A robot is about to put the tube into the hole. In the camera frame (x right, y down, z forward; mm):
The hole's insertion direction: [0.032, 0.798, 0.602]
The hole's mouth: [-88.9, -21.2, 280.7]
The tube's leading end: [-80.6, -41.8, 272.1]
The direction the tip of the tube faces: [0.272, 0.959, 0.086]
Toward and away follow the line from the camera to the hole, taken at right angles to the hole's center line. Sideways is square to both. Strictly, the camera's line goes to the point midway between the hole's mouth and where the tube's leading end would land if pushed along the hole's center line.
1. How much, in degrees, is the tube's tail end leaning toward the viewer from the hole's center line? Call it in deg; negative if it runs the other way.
-34

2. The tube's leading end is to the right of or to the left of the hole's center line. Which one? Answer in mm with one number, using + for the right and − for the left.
10.3

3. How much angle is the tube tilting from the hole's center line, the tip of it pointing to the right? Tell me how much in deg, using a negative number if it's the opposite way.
3

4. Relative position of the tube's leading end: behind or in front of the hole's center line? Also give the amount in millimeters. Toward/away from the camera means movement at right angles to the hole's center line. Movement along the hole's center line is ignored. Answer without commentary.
behind, 2.1 mm
